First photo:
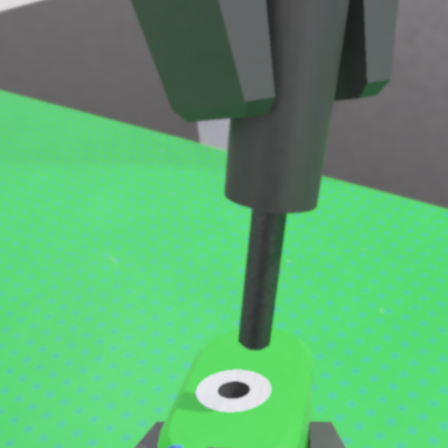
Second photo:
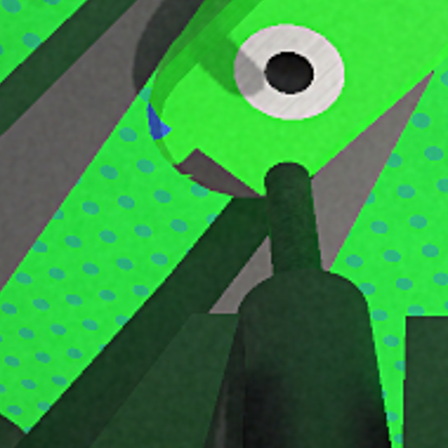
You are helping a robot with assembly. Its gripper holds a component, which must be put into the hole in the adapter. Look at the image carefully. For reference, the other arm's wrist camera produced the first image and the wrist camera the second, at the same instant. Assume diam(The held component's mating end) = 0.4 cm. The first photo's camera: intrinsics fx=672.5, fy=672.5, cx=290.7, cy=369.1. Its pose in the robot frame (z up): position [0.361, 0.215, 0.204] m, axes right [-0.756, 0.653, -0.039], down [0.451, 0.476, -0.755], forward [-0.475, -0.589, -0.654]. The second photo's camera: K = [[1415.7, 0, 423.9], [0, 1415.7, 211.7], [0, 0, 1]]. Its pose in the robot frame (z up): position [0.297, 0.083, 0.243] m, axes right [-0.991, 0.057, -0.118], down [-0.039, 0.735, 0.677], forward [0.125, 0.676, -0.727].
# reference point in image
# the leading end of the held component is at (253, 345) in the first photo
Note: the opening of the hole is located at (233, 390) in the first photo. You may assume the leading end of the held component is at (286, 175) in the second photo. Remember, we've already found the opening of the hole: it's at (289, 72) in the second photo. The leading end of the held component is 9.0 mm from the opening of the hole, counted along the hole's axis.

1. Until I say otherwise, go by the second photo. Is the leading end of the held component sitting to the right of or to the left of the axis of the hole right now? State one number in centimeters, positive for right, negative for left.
0.1

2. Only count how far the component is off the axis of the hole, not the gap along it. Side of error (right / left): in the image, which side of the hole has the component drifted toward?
Right

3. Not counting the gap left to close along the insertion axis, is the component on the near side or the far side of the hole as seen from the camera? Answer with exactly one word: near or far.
far

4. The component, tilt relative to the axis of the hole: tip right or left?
Left
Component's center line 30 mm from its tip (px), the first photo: (284, 80)
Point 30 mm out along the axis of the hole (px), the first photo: (218, 162)
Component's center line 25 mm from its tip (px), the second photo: (310, 384)
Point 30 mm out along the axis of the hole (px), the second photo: (257, 288)
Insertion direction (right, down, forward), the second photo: [0.00, -0.60, 0.80]
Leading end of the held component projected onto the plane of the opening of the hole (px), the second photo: (294, 119)
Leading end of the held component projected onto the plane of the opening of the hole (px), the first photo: (256, 406)
